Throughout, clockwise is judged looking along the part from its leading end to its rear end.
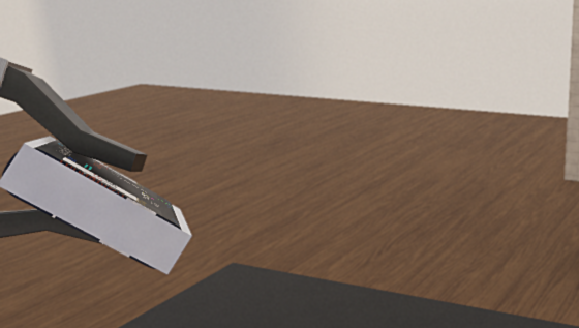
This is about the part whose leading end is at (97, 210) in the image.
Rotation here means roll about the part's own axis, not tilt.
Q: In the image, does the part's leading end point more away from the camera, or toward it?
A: Toward

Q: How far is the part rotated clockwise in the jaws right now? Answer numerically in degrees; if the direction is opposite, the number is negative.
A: 13.0

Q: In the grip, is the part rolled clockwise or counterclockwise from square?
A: Clockwise
